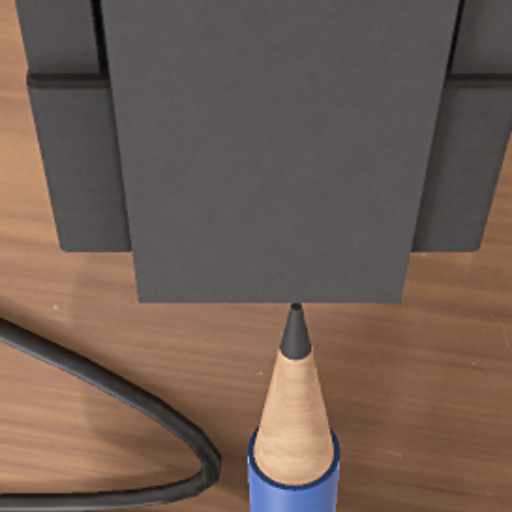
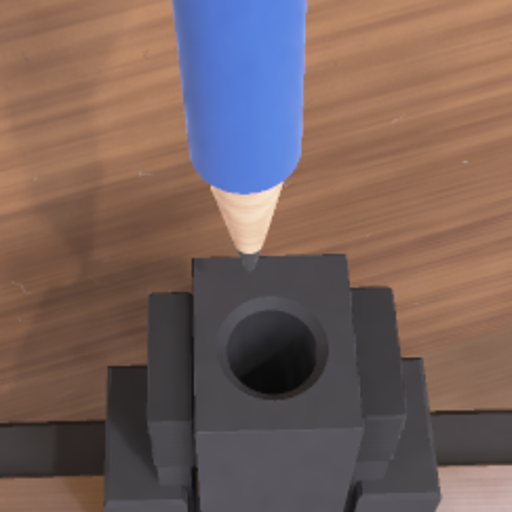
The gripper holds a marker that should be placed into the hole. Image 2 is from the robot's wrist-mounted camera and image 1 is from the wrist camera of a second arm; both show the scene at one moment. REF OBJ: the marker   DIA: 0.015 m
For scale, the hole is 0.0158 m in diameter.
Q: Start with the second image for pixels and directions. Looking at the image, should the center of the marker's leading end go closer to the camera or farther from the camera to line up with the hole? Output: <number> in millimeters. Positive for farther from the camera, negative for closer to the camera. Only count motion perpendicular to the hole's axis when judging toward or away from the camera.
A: -3
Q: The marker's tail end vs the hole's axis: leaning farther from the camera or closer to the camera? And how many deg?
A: closer, 1°
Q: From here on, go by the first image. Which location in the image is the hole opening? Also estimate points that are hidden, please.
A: [271, 202]
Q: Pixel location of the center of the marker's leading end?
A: [296, 306]
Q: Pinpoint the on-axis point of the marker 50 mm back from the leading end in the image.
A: [293, 497]
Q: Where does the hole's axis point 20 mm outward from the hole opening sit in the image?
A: [267, 314]
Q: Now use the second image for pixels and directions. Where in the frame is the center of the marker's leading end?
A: [249, 267]
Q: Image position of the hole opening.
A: [272, 347]
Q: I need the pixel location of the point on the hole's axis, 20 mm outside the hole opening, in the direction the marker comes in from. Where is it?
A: [275, 293]
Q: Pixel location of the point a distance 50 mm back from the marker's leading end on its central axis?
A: [242, 80]
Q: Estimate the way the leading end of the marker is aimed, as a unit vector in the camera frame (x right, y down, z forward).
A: [0.05, 0.53, 0.84]
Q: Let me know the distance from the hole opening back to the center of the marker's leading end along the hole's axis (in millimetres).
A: 23 mm
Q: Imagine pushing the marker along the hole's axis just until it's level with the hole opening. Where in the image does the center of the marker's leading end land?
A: [248, 328]
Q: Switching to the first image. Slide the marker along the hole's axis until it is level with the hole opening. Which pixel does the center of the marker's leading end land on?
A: [304, 181]
